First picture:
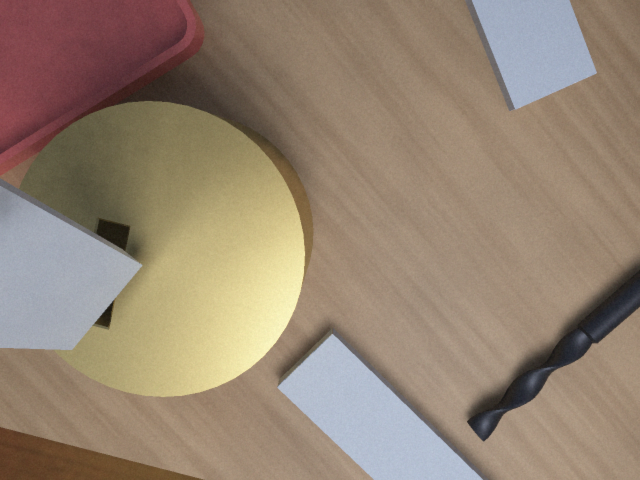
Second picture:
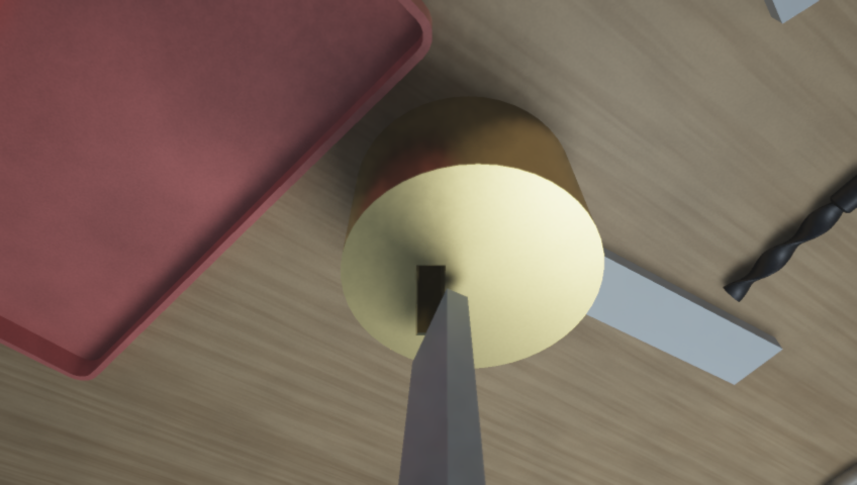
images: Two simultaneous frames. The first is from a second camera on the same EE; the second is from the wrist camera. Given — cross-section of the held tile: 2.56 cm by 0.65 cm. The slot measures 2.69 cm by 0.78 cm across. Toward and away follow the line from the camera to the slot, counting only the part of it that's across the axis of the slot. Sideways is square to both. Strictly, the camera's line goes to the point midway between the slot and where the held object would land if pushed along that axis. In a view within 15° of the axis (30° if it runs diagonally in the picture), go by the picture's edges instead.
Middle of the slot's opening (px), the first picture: (103, 274)
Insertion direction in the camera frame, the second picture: [0.00, -0.59, 0.81]
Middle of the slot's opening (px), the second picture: (430, 301)
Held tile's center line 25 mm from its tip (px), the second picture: (438, 373)
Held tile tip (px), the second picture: (439, 330)
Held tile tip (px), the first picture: (97, 298)
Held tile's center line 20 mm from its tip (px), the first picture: (64, 289)
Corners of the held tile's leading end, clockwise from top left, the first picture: (122, 249), (142, 265), (72, 350), (51, 333)
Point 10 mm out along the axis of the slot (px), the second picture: (430, 325)
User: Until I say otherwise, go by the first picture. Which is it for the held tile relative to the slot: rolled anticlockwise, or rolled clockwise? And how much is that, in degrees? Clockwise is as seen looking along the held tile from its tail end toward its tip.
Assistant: 22.7° clockwise
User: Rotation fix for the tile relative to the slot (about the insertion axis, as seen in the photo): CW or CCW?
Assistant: CCW
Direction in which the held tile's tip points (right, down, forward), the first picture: [-0.02, 0.20, 0.98]
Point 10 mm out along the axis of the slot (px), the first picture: (86, 282)
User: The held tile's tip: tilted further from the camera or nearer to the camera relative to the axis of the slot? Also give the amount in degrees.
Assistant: 12.2° further
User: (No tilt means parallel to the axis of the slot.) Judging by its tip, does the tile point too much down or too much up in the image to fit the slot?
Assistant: down
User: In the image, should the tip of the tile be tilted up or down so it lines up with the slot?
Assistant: up
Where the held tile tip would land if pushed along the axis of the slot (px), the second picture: (439, 311)
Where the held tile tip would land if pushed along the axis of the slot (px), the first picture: (110, 291)
